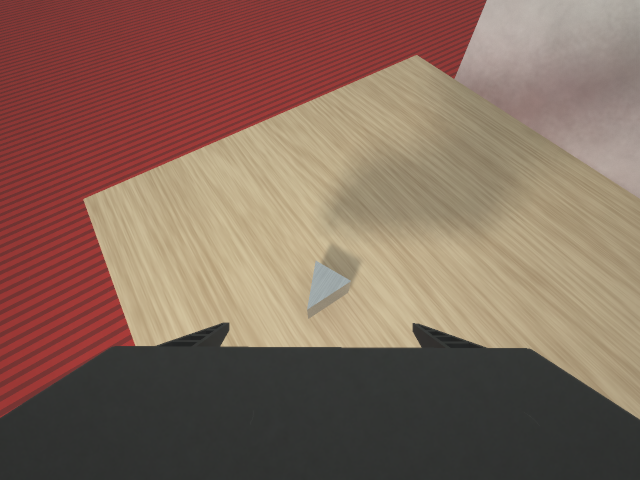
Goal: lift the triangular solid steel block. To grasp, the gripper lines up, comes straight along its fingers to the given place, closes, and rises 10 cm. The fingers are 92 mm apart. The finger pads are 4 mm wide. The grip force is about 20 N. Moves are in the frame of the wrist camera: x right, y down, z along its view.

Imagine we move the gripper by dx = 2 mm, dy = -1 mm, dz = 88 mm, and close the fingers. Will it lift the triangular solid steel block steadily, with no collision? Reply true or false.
false
